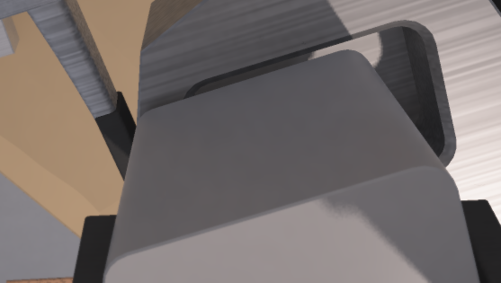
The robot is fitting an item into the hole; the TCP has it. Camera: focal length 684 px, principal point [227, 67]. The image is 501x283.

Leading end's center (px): [268, 149]
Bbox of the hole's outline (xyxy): [182, 22, 452, 227]
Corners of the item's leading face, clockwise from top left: [128, 115], [363, 42], [400, 180], [181, 245]
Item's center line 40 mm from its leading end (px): [289, 254]
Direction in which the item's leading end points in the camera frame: [-0.04, -0.33, 0.94]
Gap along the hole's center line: 2 mm
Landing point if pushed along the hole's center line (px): [267, 144]
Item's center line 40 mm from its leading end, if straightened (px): [292, 258]
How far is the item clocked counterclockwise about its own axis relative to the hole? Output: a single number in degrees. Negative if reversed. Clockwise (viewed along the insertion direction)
0.5
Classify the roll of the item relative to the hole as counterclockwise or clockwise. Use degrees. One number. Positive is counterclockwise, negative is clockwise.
0.5
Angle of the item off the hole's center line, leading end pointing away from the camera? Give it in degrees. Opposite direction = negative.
1.4
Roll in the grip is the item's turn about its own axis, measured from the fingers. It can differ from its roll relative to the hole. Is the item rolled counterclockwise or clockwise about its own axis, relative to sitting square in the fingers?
Counterclockwise
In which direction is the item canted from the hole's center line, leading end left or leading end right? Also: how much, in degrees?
Right, 0.3°
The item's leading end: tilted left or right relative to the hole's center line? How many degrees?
Right, 0.3°
